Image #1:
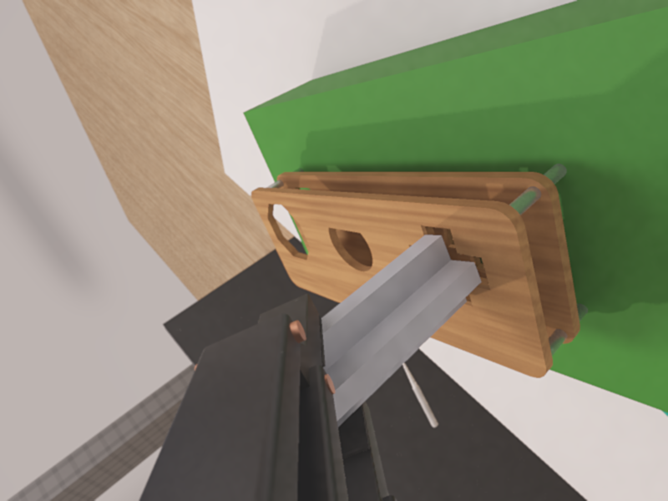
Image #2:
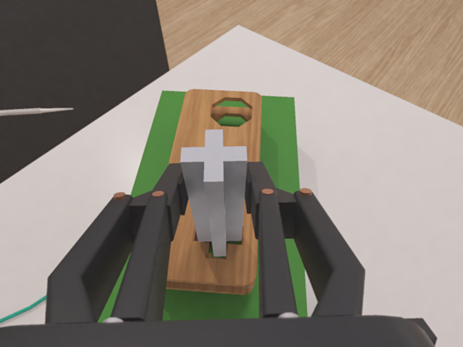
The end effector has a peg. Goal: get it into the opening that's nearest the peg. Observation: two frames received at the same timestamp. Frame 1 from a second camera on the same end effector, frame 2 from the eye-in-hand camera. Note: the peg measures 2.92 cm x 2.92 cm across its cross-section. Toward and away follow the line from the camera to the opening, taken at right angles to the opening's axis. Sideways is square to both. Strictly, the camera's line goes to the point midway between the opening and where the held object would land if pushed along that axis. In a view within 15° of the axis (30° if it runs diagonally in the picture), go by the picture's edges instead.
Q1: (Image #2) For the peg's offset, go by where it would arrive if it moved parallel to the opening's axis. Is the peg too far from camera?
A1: No
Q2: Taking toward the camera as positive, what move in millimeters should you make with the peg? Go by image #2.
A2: -2.6 mm
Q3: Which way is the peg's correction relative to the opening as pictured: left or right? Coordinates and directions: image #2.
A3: Left
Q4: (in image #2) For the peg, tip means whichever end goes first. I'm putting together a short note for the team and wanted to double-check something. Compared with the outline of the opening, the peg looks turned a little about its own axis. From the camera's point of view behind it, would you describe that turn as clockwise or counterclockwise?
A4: Counterclockwise
